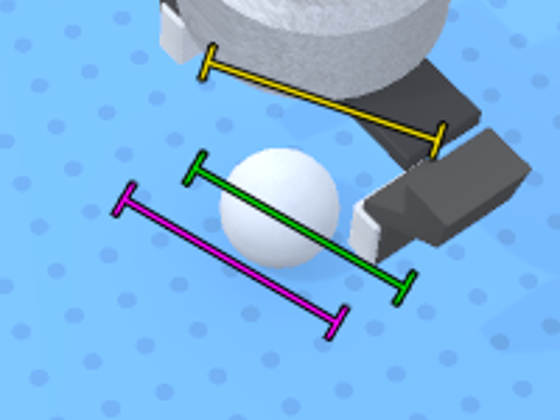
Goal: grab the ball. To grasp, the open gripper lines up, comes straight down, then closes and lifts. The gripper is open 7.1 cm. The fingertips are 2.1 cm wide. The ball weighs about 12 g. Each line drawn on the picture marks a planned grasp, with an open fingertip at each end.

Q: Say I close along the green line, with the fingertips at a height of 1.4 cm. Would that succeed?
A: Yes.
